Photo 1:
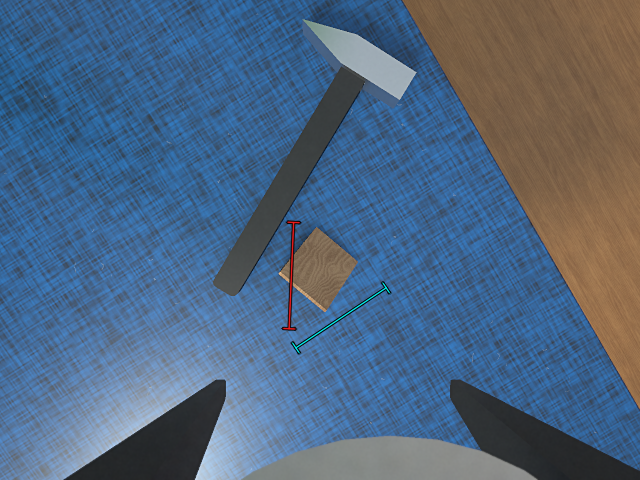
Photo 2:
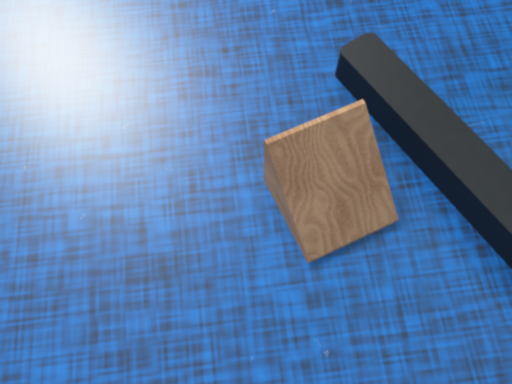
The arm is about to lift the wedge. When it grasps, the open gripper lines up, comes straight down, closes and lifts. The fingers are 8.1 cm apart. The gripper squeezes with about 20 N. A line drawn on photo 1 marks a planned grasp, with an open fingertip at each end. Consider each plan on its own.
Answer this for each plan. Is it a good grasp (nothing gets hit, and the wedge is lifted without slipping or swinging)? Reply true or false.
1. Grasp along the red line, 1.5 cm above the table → false
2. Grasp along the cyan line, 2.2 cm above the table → false
